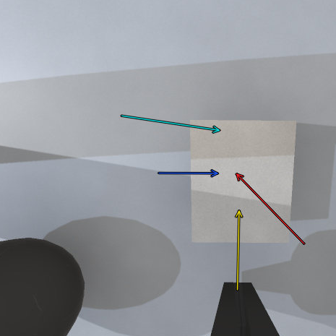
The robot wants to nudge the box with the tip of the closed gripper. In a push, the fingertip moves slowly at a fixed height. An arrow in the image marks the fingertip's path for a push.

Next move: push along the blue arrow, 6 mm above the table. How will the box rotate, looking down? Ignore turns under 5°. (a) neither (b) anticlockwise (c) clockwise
a
